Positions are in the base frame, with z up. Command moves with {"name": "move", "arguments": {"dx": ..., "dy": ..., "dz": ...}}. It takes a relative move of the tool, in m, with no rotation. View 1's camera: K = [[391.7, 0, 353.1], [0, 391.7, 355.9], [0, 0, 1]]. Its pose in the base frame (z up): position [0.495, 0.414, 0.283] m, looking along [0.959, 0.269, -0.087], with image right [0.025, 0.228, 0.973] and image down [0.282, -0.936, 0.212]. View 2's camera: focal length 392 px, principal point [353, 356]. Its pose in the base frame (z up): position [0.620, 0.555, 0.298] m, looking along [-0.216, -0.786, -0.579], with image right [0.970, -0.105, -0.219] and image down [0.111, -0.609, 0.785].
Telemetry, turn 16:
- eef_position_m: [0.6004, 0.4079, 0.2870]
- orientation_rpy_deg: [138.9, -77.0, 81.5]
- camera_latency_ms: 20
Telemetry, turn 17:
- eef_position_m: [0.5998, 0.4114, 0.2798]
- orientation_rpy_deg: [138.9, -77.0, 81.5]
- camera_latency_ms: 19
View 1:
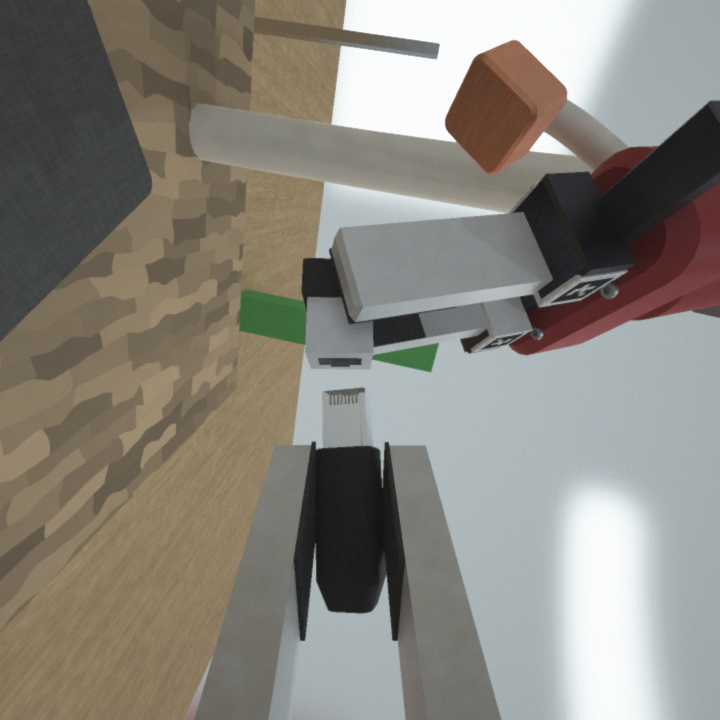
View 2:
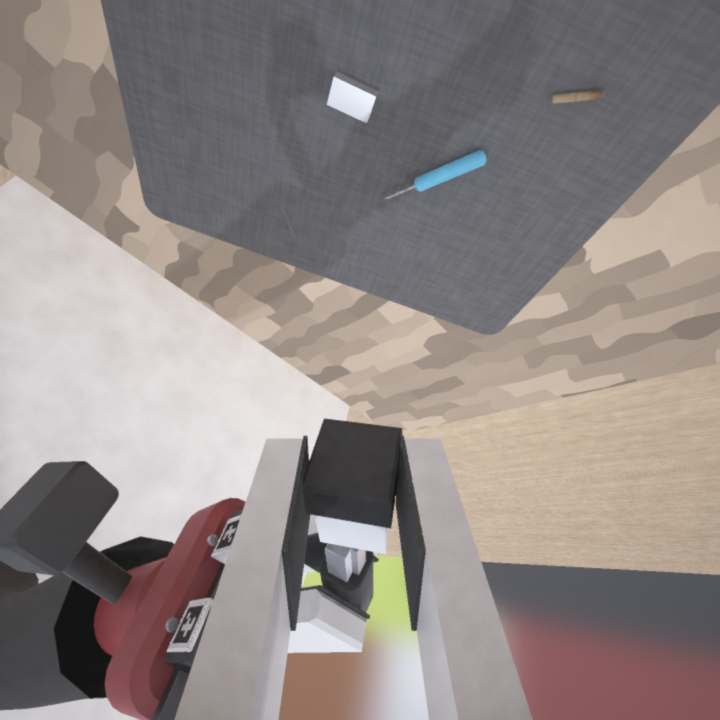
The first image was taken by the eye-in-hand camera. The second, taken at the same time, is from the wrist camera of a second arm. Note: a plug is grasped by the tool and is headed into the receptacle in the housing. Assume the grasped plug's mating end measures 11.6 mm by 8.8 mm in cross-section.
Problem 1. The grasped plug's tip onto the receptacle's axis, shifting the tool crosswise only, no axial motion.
{"name": "move", "arguments": {"dx": 0.0043, "dy": -0.0005, "dz": -0.0021}}
